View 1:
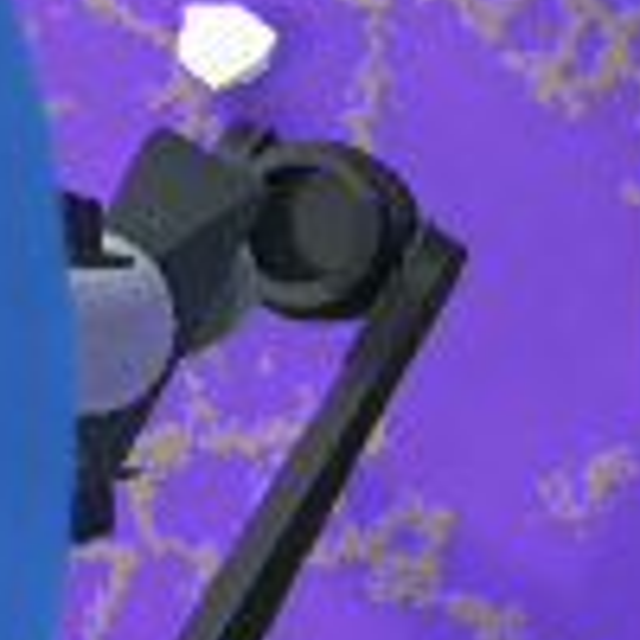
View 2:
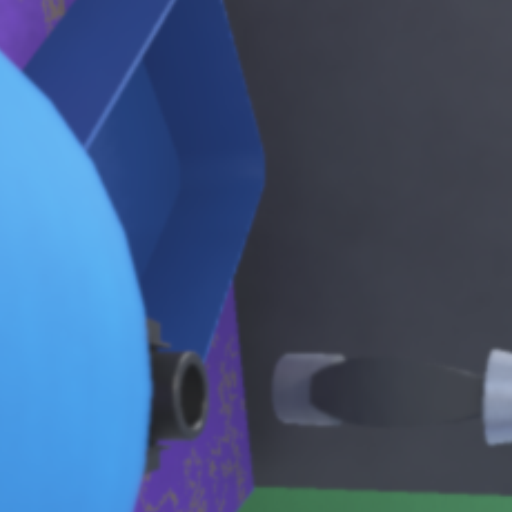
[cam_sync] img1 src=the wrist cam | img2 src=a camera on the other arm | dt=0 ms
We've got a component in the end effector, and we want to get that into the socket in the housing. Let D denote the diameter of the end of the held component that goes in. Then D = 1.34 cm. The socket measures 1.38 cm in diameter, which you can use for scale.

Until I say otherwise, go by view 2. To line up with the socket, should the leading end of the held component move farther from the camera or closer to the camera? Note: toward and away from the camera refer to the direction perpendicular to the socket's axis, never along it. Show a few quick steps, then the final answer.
Tip at (285, 388), socket at (193, 396)
Gap along the axis ≈ 23.2 mm
Pushed straight in, it lands at (176, 388)
Its miss has a component of 17.6 px closer to the camera
Scale that way ≈ 1.91 px/mm
Offset = 17.6 / 1.91 = 9.2 mm
Answer: farther
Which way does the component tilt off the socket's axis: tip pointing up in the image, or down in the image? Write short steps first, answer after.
Tip at (285, 388)
30 mm back along its center line: (439, 394)
If it were straight, that would be at (442, 387)
The difference has a component of 7.5 px down in the image
At about 5.51 px/mm, that's 7.5 / 5.51 = 1.4 mm
Its rear end leans asin(1.4 / 30) = 3° that way, so its tip points up in the image
Answer: up
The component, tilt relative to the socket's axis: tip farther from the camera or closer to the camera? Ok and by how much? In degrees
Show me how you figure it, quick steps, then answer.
If it were straight, the component would be seen about 74° from end-on
It's seen about 67° from end-on
Its rear end leans 74 - 67 = 7° closer to the camera, so its tip points farther from the camera
Answer: 7 deg farther
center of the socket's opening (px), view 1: (297, 225)
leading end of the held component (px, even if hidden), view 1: (198, 282)
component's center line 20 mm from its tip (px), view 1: (145, 300)
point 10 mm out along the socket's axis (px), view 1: (279, 220)
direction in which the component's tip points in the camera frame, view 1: [0.21, -0.13, 0.97]
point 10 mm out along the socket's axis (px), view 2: (237, 395)
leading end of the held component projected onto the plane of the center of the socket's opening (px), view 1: (247, 288)
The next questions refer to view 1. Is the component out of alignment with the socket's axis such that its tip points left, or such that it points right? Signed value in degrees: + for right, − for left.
1
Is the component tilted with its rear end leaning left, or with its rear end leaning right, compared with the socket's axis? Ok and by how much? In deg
1 deg left
